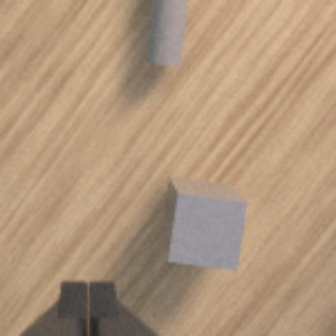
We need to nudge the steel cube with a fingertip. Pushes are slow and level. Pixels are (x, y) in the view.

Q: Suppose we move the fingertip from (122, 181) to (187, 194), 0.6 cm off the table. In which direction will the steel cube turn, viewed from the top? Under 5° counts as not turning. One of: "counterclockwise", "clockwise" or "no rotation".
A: clockwise
